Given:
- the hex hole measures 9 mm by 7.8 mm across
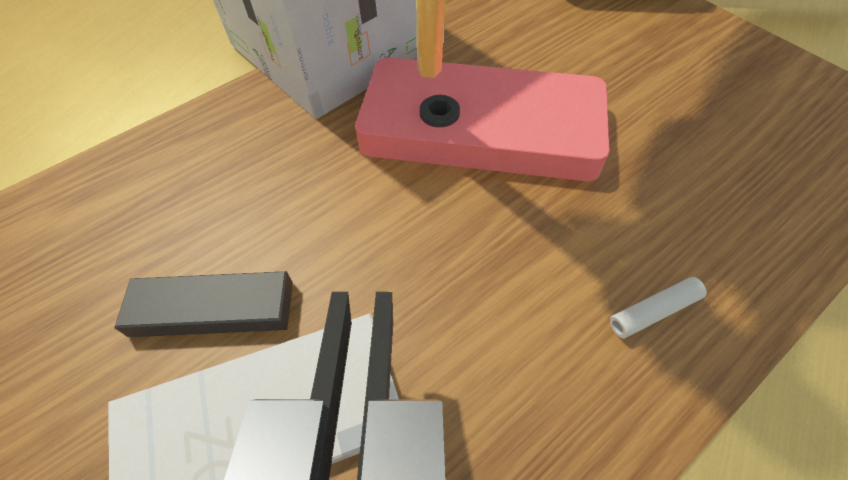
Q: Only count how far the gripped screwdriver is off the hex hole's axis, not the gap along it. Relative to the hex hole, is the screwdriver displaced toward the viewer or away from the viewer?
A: Toward the viewer

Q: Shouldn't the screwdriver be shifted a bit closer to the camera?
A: No
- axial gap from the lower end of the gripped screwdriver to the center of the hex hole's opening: 18 mm

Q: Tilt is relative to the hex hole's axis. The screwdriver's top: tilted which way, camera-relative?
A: Toward the camera.

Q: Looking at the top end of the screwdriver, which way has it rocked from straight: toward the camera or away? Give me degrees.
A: Toward the camera, 7°

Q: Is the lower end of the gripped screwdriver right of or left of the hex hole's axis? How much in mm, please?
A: 4 mm left

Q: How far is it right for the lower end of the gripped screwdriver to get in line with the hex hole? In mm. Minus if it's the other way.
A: 4
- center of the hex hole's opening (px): (439, 107)
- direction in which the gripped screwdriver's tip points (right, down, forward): [-0.01, 0.43, 0.90]
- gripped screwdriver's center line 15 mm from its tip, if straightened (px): (428, 30)
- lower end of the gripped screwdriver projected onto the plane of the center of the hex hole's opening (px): (429, 111)
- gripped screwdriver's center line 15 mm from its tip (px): (430, 34)
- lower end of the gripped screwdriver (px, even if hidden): (429, 70)
